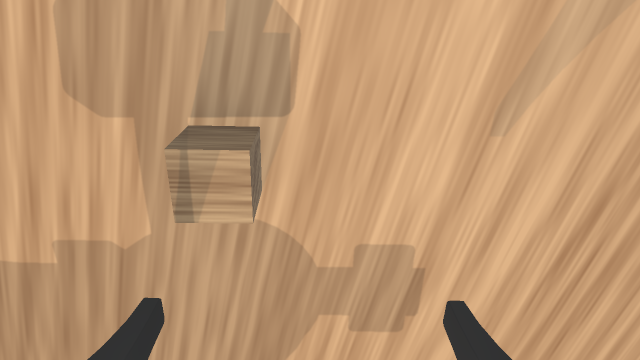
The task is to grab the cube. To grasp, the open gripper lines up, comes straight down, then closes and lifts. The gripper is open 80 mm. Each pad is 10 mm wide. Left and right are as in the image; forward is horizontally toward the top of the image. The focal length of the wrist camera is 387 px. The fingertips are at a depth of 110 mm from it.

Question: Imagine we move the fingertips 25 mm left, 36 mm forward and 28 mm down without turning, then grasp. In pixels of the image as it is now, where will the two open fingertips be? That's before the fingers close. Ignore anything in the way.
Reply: (94, 156) and (353, 161)

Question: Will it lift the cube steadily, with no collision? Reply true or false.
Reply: true
